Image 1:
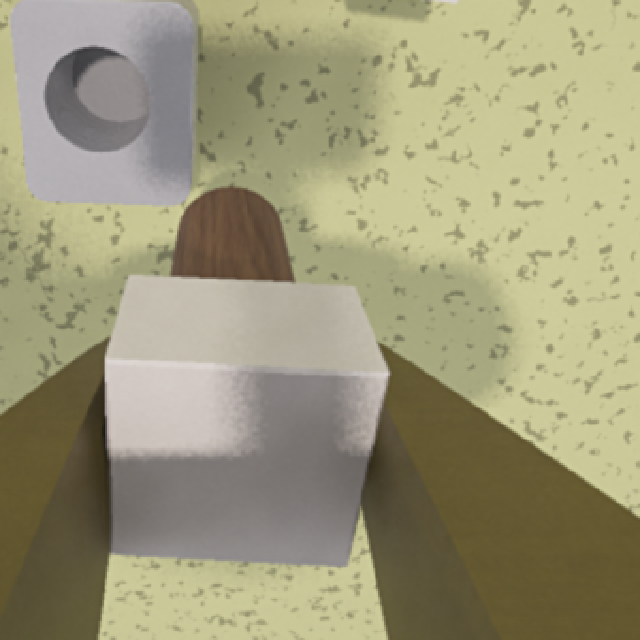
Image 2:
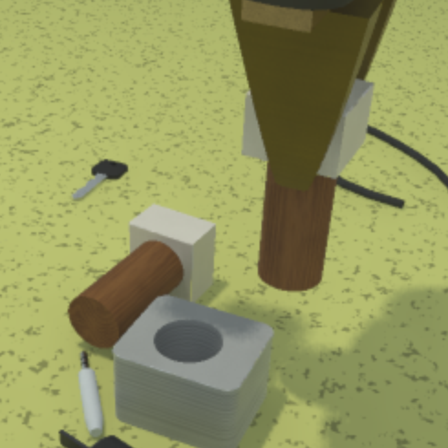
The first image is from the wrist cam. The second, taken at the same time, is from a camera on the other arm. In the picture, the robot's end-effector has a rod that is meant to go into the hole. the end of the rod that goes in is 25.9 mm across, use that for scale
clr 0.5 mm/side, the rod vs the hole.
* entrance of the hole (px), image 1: (97, 101)
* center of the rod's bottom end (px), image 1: (230, 236)
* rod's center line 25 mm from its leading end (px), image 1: (231, 287)
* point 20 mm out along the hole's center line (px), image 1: (81, 121)
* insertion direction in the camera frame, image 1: [0.02, -0.43, 0.90]
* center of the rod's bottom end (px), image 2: (289, 272)
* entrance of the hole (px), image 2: (188, 340)
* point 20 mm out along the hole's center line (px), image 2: (190, 298)
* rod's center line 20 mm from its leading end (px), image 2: (295, 229)
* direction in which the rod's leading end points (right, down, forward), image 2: [-0.09, 0.80, 0.60]
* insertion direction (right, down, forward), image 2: [-0.09, 0.80, 0.60]
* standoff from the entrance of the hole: 19.6 mm
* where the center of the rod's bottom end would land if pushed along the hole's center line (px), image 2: (285, 312)
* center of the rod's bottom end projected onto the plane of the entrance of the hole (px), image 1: (229, 206)
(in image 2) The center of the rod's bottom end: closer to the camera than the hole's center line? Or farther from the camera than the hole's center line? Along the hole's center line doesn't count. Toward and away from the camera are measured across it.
farther
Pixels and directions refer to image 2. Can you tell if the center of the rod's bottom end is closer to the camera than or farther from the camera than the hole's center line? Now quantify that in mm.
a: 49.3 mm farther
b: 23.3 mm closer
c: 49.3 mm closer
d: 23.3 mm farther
d
